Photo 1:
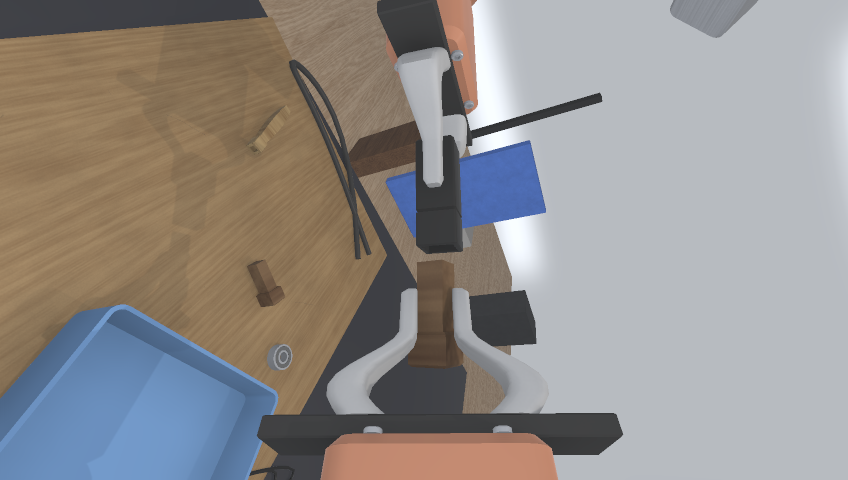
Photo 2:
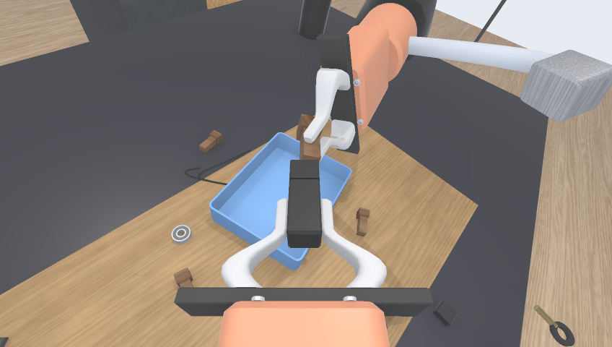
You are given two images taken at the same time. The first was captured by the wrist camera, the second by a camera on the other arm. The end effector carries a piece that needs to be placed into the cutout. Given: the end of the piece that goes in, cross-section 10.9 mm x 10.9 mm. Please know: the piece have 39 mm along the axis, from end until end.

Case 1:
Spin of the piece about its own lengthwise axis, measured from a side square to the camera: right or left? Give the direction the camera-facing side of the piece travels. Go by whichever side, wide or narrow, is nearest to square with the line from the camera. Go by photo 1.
left

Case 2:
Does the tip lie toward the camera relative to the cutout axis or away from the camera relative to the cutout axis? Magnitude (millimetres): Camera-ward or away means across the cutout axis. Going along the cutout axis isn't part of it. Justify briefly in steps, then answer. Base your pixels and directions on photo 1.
Photo 1: tip at [435, 263], cutout at [440, 248]
Photo 2: tip at [310, 162], cutout at [304, 168]
Let g be the gap along the axis, d the offset away from photo 1's camera, and s the offset to the right in photo 1
s ≈ -2.0 mm
In photo 1 it looks 5.6 mm out along the axis: 0.97 g + 0.22 d = 5.6
In photo 2 it looks 3.5 mm across the axis (right is positive): -0.98 d - 0.21 s = 3.5
Solving: g = 6.5 mm, d = -3.1 mm
=> toward, 3.1 mm

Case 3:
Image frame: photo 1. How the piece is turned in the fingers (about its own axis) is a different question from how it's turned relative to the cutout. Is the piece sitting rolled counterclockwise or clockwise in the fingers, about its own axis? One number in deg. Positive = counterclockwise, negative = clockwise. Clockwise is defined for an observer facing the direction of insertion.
27

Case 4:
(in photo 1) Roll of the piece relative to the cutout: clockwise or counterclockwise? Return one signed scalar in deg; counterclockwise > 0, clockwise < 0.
14
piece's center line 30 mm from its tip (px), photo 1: [436, 341]
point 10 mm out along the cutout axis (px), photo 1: [440, 273]
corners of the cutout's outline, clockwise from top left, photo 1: [421, 246], [452, 244], [458, 251], [429, 253]
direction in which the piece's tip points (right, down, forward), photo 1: [0.00, -0.97, 0.25]
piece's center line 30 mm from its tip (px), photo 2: [309, 131]
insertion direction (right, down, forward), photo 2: [0.00, 0.75, -0.66]
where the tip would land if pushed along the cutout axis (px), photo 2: [310, 170]
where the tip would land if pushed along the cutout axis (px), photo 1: [435, 247]

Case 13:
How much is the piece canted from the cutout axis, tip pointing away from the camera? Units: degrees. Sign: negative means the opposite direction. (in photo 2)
-1

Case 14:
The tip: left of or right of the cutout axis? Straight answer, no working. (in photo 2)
right

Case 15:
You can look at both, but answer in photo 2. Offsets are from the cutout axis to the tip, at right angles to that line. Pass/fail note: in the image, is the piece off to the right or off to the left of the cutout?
Off to the right
